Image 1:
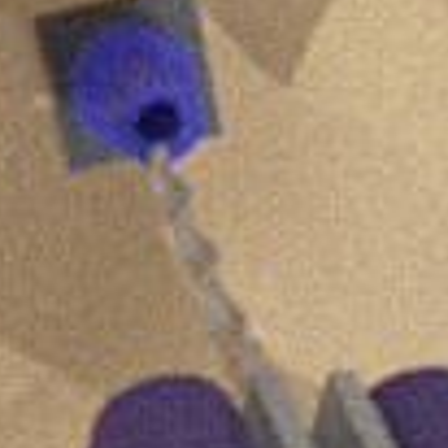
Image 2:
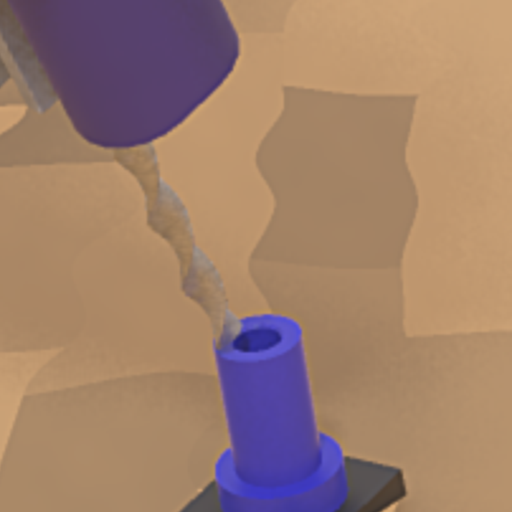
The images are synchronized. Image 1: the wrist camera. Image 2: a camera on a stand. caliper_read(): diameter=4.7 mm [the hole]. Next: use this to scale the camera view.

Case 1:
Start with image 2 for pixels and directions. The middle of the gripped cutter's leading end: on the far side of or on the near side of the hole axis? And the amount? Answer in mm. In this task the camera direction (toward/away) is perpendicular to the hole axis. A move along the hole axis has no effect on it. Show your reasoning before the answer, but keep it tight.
Image 2: leading end at [227, 335], hole at [256, 337]
Image 1: leading end at [158, 159], hole at [159, 123]
Let g be the gap along the axis, d the offset away from image 2's camera, and s the offset to the right in image 2
s ≈ -2.7 mm
In image 2 it looks 0.7 mm out along the axis: 0.87 g + 0.5 d = 0.7
In image 1 it looks 2.9 mm out along the axis: 0.3 g - 0.91 d - 0.29 s = 2.9
Solving: g = 1.8 mm, d = -1.7 mm
Answer: 1.7 mm to the near side

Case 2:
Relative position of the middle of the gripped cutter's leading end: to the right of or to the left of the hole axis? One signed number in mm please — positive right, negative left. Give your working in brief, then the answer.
Leading end at [227, 335], hole at [256, 337]
Gap along the axis ≈ 1.8 mm
Pushed straight in, it lands at [230, 351]
Its miss has a component of 27.9 px left
Scale that way ≈ 10.4 px/mm
Offset = 27.9 / 10.4 = 2.7 mm
Answer: -2.7

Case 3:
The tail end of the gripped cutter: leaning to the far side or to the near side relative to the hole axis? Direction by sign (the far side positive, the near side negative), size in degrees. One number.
-17

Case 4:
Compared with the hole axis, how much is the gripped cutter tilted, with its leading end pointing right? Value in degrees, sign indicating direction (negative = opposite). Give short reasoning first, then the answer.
Leading end at [227, 335]
20 mm back along its center line: [158, 200]
If it were straight, that would be at [195, 153]
The difference has a component of 44.1 px left
At about 10.77 px/mm, that's 44.1 / 10.77 = 4.1 mm
Its tail end leans asin(4.1 / 20) = 12° that way, so its leading end points right
Answer: 12
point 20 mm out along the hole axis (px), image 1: [197, 179]
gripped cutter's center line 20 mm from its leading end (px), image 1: [212, 284]
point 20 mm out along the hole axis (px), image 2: [225, 156]
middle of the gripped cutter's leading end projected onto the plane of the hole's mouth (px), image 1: [155, 154]
